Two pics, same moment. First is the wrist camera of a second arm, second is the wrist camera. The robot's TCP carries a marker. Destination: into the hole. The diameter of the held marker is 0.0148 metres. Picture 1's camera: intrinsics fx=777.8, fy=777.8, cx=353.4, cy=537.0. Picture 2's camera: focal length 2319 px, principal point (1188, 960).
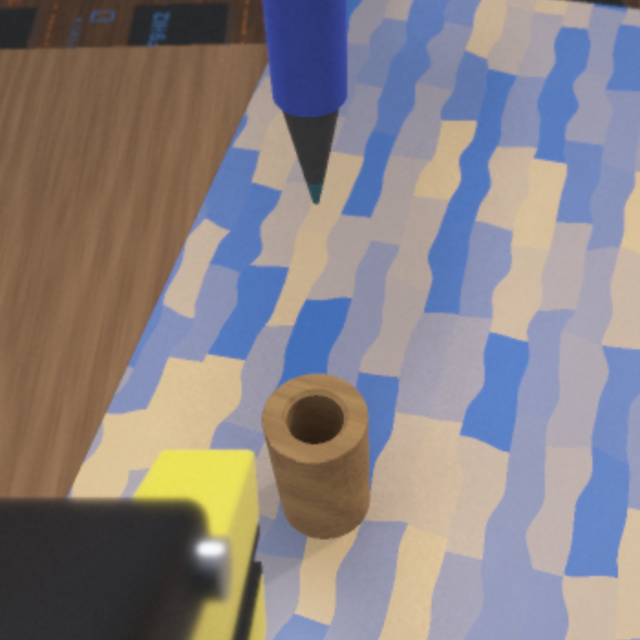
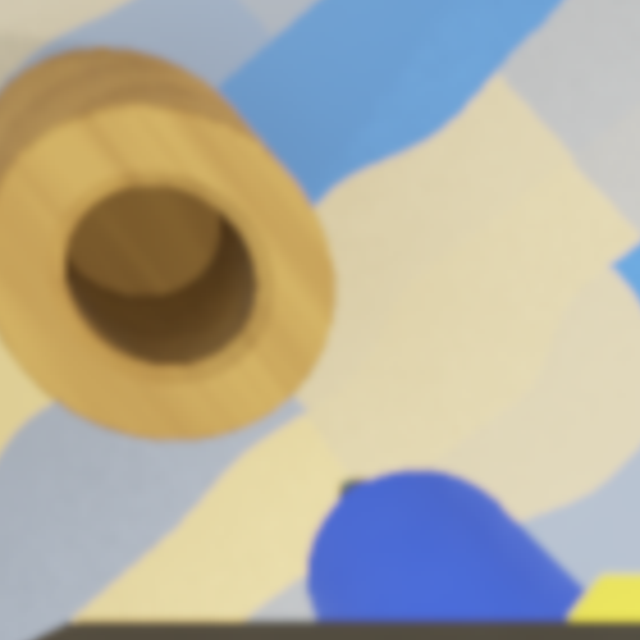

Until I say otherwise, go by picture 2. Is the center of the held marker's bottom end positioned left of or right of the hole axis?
Right
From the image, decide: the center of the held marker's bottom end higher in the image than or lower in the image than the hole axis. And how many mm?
1.5 mm lower
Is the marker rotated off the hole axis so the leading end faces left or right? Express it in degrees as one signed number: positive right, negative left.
-2.5
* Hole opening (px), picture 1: (314, 416)
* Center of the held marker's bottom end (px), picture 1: (316, 202)
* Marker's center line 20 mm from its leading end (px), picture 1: (311, 118)
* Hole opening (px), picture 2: (163, 279)
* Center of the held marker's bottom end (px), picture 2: (349, 486)
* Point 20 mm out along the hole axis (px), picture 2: (180, 318)
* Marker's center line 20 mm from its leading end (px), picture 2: (403, 555)
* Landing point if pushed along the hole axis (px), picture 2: (237, 288)
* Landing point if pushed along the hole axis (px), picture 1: (334, 407)
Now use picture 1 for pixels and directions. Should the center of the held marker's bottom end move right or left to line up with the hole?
Left
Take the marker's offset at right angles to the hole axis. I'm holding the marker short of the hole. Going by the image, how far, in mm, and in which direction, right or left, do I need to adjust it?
6.5 mm, left
